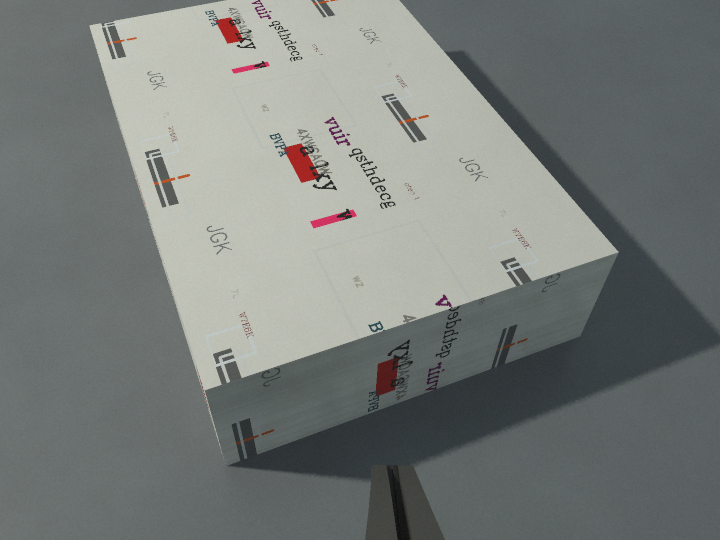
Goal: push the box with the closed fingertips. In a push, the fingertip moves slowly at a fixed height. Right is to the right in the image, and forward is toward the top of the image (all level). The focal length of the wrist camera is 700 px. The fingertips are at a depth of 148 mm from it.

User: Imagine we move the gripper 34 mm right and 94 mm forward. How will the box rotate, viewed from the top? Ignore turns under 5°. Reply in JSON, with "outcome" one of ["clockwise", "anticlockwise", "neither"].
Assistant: {"outcome": "anticlockwise"}
